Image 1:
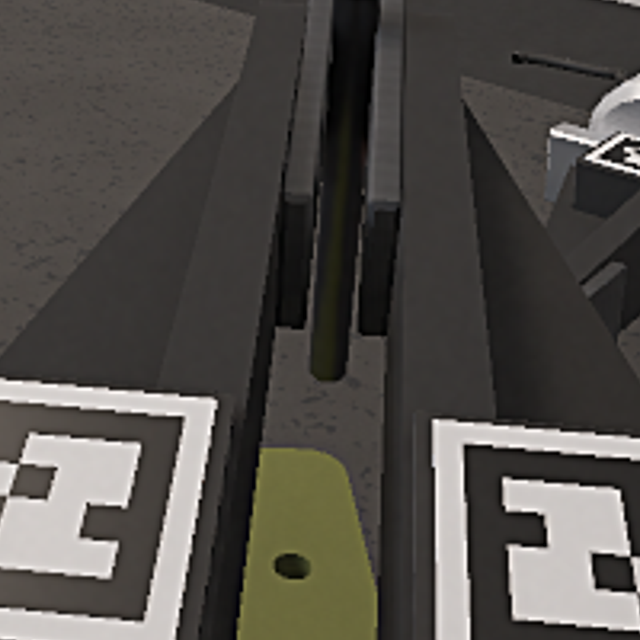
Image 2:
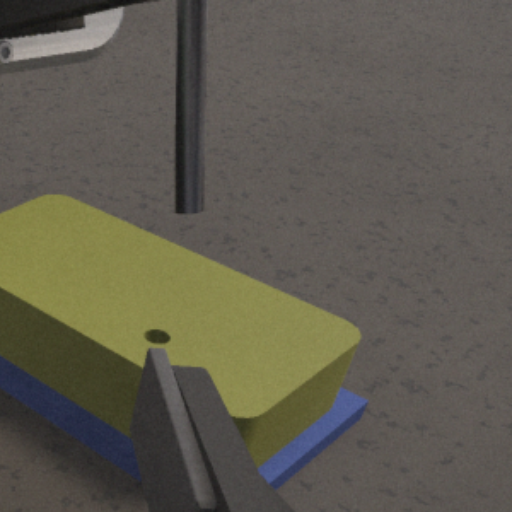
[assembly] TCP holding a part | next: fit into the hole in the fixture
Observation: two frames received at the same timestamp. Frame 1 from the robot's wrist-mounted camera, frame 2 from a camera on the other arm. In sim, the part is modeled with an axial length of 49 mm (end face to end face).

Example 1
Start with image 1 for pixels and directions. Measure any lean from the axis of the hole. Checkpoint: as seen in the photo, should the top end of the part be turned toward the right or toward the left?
right
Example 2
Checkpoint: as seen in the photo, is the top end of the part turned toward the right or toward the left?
left
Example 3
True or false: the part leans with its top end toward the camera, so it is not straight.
True
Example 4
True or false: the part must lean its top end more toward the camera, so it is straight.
False
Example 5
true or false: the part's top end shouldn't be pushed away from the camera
false
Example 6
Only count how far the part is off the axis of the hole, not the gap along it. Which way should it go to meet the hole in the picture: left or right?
Left
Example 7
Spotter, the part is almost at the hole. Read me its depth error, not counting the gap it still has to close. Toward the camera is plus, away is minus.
-1.6 mm
